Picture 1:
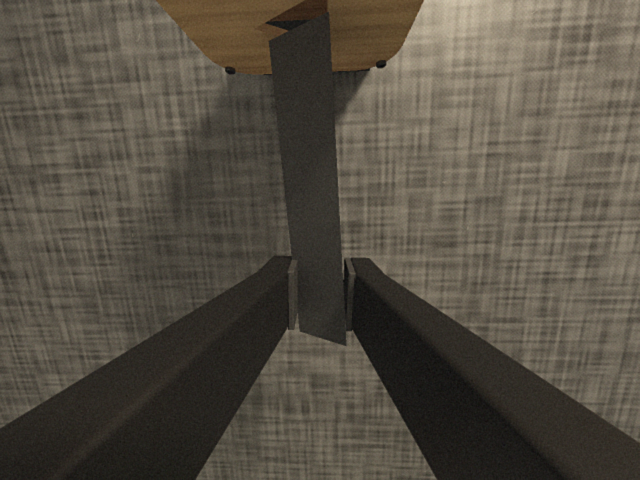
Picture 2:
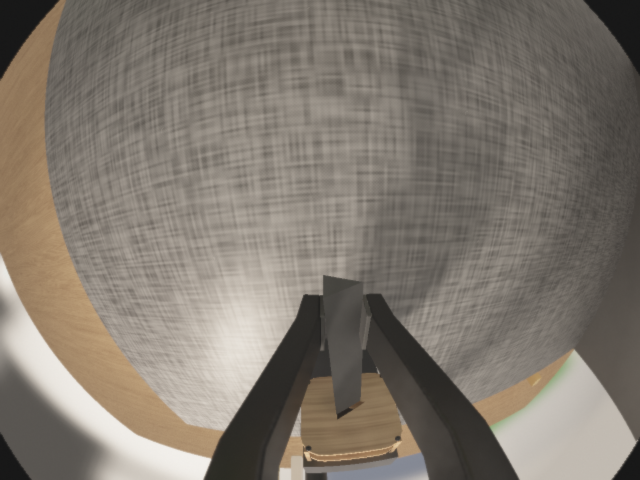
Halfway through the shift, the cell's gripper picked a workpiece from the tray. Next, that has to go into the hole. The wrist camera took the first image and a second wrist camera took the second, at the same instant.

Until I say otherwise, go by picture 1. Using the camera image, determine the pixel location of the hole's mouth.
(302, 26)

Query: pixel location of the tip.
(308, 37)

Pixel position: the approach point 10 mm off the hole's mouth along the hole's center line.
(303, 62)

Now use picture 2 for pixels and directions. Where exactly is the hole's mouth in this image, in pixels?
(345, 403)

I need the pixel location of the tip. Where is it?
(344, 401)

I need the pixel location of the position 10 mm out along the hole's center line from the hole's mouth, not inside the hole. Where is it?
(346, 397)

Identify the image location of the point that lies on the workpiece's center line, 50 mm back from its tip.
(341, 361)

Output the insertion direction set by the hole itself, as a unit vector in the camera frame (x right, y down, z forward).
[0.04, 0.90, 0.44]

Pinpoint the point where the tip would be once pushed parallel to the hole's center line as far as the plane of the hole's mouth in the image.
(343, 403)

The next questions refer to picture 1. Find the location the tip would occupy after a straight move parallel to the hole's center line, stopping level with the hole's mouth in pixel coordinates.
(307, 27)

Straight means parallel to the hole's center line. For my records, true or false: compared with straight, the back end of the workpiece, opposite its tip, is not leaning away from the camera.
False

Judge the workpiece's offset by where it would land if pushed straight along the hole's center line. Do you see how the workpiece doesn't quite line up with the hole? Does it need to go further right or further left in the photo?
It needs to go further left.

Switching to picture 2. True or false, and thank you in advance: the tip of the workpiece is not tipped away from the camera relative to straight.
True

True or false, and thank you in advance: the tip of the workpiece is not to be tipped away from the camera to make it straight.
False
